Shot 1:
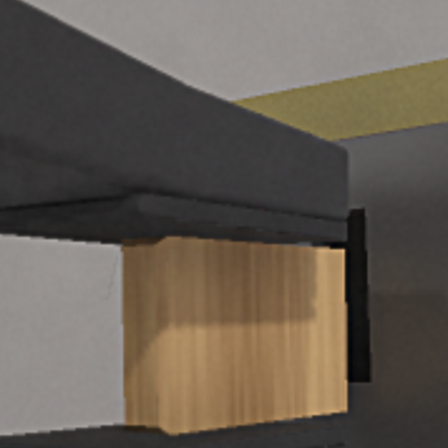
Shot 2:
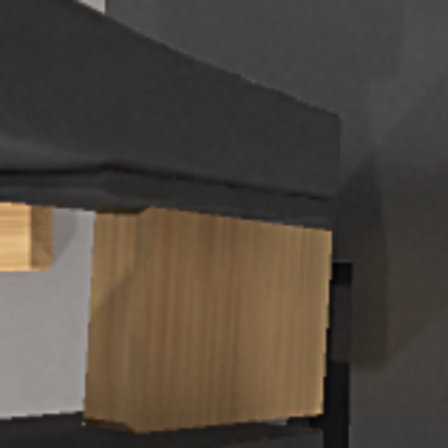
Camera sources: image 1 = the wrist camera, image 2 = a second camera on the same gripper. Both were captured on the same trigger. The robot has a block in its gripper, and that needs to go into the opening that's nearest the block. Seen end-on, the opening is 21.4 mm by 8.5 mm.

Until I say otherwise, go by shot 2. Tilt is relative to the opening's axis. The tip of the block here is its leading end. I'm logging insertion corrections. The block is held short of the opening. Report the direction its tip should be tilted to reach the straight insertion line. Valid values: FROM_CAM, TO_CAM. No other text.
TO_CAM
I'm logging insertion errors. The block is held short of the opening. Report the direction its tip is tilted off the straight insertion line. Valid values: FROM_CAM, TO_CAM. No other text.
FROM_CAM
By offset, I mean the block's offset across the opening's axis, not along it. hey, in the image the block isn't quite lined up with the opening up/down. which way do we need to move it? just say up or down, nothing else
down
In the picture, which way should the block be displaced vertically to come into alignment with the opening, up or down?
Down
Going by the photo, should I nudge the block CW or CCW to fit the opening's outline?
Nudge it 2° CCW.
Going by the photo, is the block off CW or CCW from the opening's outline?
It's off 2° CW.
